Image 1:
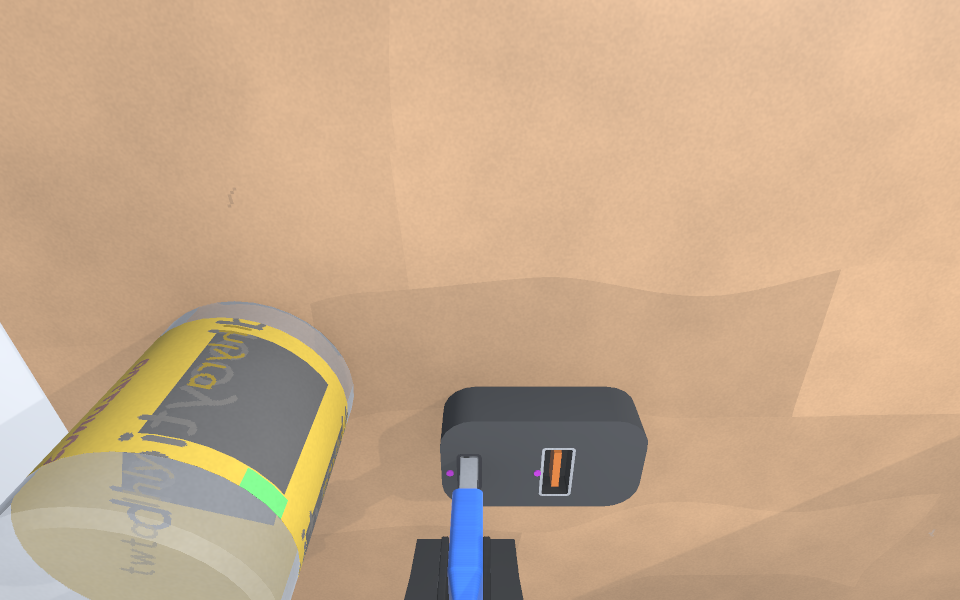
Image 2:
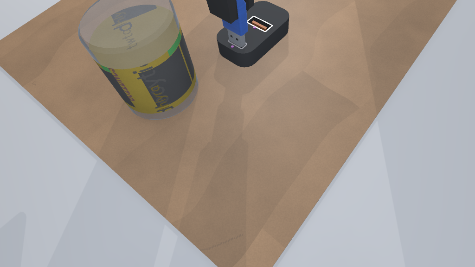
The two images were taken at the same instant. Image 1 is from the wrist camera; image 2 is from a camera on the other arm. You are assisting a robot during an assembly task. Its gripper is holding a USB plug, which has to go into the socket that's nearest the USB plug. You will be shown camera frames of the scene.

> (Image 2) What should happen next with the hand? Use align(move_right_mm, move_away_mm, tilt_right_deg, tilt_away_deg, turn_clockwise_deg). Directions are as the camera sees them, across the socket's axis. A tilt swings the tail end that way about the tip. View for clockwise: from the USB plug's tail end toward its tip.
align(0.1, 0.0, 0, 0, 0)
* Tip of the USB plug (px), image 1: [469, 472]
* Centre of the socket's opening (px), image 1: [469, 472]
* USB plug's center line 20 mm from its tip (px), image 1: [467, 539]
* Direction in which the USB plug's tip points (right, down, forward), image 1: [0.00, -0.50, 0.86]
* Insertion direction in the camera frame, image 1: [0.00, -0.50, 0.86]
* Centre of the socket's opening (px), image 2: [237, 42]
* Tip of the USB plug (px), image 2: [237, 42]
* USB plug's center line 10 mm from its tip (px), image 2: [235, 30]
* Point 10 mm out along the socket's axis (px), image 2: [235, 31]
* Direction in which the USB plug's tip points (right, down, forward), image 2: [0.10, 0.50, 0.86]
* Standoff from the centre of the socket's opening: 0.2 mm
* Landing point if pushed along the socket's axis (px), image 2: [237, 42]
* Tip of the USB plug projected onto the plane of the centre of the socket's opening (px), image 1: [469, 472]
